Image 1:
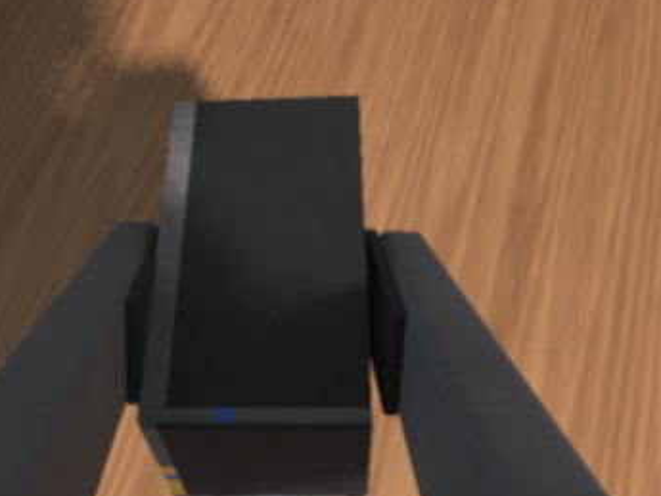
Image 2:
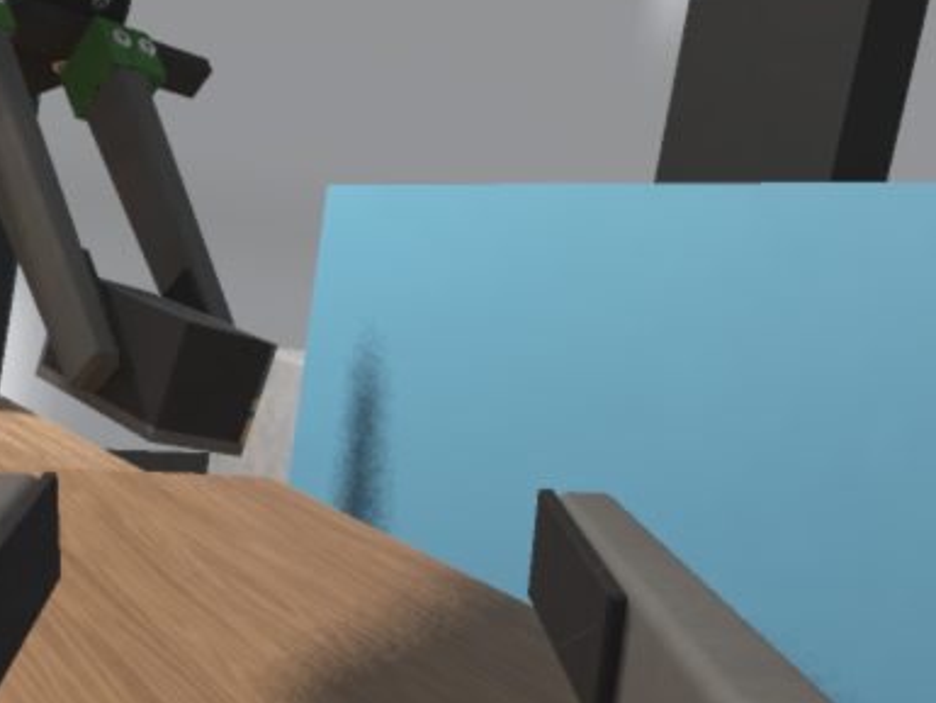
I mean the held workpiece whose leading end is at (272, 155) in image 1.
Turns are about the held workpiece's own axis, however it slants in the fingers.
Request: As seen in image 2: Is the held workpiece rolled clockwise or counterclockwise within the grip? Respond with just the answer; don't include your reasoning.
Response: clockwise
